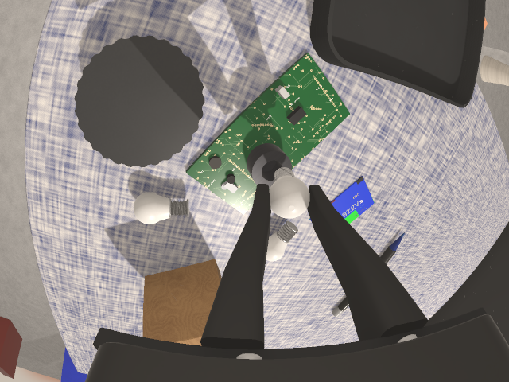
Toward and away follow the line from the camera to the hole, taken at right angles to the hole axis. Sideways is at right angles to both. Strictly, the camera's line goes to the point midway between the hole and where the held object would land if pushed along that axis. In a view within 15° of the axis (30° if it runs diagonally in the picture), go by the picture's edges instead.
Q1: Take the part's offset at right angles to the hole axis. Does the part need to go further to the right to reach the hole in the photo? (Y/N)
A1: N

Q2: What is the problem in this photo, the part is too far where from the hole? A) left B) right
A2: B

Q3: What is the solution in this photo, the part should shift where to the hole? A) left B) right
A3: A

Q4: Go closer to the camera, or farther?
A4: Closer.

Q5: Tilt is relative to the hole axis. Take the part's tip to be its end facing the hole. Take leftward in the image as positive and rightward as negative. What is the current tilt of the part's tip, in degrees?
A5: -10°

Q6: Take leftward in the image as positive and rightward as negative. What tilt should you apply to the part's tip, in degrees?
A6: 10°

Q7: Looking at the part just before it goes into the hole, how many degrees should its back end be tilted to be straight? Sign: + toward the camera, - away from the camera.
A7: -13°
